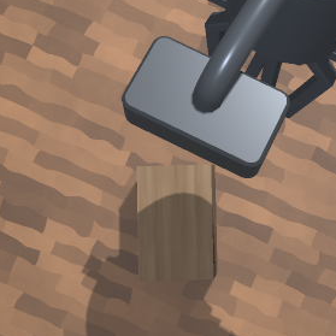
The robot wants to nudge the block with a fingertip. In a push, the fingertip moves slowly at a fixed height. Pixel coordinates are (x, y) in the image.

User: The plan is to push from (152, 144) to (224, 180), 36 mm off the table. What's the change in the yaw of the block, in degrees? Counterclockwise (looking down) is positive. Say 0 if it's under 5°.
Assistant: -20
